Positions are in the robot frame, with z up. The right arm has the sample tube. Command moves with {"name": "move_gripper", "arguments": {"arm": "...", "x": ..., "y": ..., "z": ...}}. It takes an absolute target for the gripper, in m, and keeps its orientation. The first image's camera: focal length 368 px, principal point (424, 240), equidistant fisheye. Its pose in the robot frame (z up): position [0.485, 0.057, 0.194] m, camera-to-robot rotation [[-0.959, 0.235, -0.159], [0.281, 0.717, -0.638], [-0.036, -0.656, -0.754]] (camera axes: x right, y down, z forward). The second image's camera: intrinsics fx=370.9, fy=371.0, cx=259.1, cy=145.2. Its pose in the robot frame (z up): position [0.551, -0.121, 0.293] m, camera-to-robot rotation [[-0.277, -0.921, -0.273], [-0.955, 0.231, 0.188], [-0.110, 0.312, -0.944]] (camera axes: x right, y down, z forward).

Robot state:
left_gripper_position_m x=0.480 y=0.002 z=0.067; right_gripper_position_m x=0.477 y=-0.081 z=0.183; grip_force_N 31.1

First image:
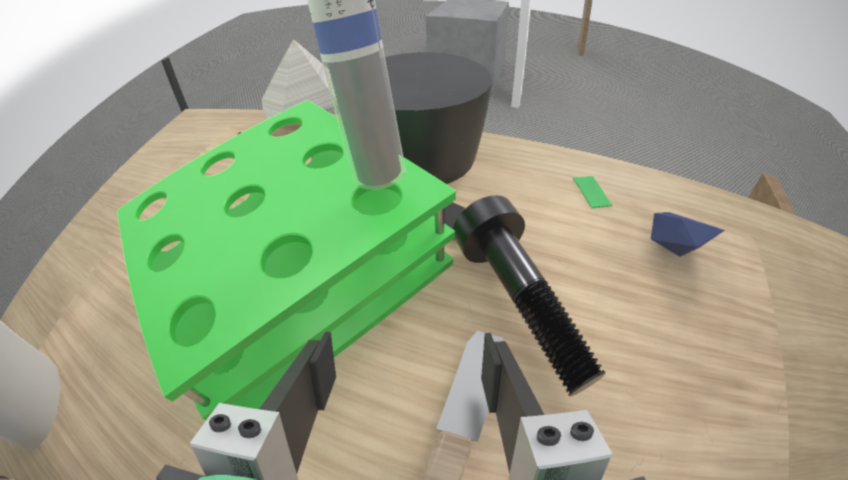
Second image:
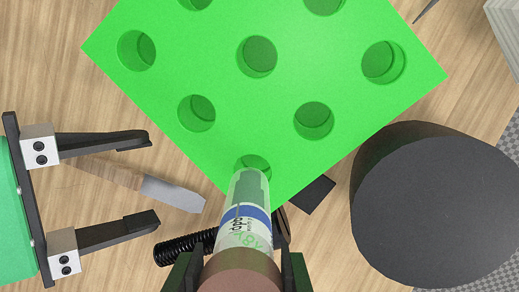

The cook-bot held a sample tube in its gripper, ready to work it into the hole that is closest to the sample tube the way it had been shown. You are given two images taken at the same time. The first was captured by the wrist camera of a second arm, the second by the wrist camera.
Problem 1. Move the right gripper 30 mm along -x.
{"name": "move_gripper", "arguments": {"arm": "right", "x": 0.447, "y": -0.081, "z": 0.183}}
